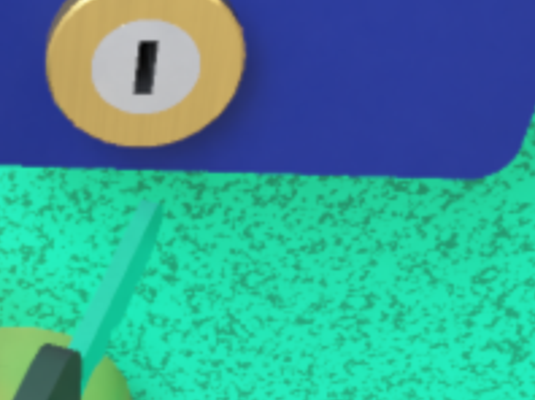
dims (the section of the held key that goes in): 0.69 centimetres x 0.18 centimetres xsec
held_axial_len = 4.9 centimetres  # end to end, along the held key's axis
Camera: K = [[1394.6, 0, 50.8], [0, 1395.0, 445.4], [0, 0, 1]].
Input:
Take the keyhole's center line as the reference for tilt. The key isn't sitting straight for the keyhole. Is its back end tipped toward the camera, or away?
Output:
Toward
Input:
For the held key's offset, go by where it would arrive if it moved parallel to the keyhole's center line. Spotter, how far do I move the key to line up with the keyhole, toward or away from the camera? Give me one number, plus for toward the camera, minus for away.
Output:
+2 mm
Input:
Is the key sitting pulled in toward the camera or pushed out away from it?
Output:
Pushed out away from the camera, 2 mm.
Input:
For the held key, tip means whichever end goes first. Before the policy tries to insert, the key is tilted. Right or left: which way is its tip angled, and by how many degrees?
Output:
Right, 20 degrees
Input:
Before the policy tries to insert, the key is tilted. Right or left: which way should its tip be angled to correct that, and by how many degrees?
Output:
Left, 20 degrees
